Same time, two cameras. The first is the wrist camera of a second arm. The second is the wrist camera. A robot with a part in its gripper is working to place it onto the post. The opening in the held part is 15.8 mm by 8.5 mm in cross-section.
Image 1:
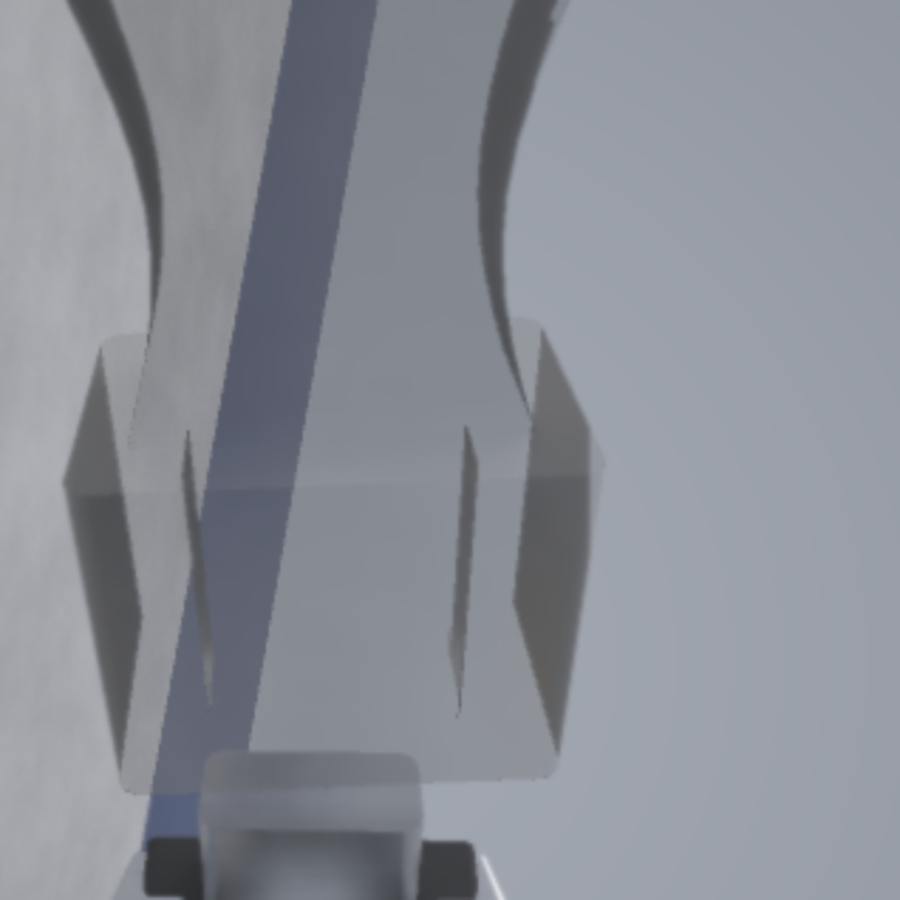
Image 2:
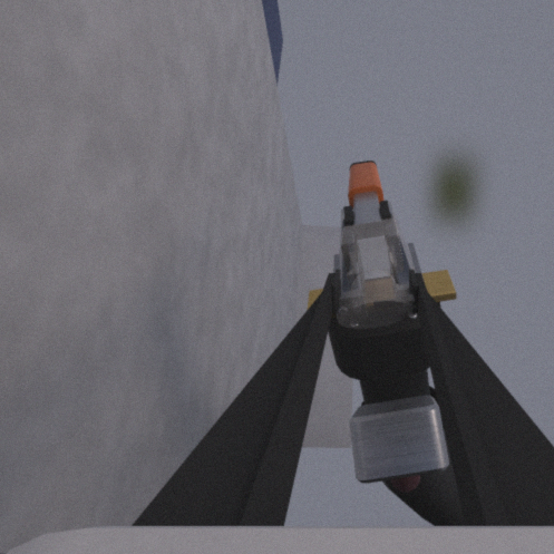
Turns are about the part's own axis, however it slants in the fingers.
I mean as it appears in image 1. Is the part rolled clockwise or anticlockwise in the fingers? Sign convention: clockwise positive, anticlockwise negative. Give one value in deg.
-10
